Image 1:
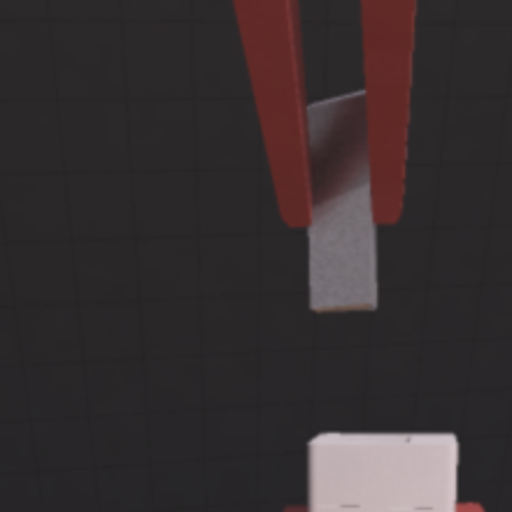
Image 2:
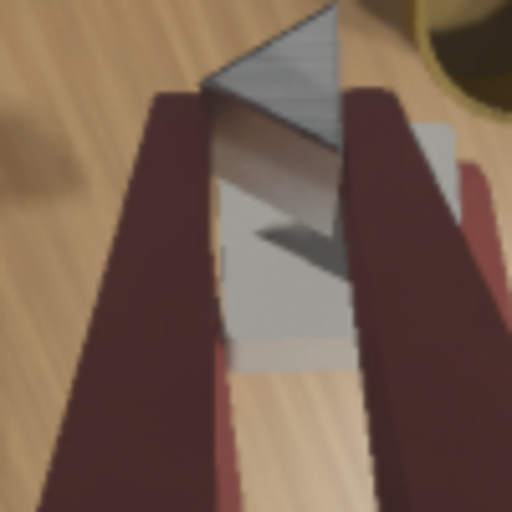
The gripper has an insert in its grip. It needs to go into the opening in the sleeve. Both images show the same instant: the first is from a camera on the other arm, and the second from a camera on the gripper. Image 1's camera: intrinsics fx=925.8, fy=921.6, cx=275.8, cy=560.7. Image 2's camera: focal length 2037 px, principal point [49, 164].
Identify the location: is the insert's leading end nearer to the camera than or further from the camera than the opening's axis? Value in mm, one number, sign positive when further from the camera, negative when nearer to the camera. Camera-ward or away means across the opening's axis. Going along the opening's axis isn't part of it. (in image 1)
1.4
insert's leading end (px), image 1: [352, 309]
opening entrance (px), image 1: [384, 438]
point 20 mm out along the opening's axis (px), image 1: [386, 301]
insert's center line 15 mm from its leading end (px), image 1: [351, 202]
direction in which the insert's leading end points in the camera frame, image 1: [0.03, 0.98, 0.21]
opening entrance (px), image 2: [340, 230]
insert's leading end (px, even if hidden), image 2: [289, 173]
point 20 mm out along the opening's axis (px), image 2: [354, 181]
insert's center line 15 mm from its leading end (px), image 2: [290, 127]
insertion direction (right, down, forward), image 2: [0.08, 0.22, 0.97]
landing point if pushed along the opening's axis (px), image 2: [282, 220]
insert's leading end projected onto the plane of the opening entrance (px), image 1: [351, 438]
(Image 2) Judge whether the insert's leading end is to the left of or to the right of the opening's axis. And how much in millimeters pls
left, 5.0 mm
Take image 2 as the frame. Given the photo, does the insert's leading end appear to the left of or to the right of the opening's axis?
left
